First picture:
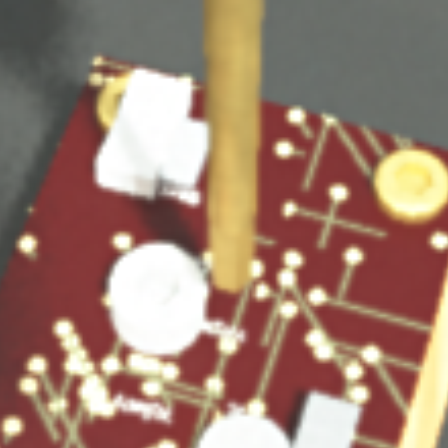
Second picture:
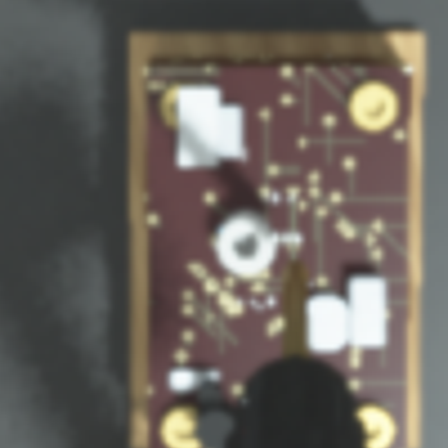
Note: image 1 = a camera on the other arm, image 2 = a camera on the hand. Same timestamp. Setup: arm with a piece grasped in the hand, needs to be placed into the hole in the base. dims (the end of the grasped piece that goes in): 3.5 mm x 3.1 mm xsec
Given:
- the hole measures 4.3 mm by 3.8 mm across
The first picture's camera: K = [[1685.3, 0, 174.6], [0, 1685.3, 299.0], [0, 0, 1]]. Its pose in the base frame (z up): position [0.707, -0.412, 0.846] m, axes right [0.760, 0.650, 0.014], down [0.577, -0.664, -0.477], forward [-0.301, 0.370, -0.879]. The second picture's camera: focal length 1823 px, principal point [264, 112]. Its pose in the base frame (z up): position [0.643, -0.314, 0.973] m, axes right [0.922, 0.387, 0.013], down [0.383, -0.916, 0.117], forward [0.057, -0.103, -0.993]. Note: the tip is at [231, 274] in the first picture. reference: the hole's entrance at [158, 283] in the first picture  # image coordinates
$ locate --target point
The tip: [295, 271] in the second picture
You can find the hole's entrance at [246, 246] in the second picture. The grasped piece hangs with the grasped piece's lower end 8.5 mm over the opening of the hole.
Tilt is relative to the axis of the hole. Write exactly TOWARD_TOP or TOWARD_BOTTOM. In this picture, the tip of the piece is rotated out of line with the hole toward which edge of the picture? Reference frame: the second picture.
TOWARD_TOP
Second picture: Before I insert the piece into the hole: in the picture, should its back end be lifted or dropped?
Lifted
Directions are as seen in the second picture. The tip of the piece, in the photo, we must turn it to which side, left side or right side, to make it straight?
left
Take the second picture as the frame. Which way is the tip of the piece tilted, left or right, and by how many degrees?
Right, 2 degrees
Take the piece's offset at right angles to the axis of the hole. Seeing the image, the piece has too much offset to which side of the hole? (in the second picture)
The right
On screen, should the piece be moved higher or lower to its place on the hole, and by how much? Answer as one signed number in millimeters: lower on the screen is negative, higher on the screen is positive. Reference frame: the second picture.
+1.9 mm
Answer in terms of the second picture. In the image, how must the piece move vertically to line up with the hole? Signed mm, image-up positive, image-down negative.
+1.9 mm
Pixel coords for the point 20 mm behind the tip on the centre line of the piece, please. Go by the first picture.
[232, 143]
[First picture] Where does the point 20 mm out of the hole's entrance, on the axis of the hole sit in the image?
[159, 154]
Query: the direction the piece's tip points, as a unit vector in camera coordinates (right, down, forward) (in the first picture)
[0.03, 0.44, 0.90]
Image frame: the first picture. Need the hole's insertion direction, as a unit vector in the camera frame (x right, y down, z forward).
[-0.01, 0.48, 0.88]
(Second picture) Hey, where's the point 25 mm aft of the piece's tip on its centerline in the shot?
[296, 323]
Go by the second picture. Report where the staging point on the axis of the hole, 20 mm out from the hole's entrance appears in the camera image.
[246, 275]
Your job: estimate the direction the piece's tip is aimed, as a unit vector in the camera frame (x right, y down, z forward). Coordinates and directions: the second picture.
[0.01, -0.17, 0.99]
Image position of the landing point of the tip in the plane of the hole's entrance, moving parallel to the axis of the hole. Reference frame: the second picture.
[293, 258]
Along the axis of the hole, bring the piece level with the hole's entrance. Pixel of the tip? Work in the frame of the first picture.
[227, 323]
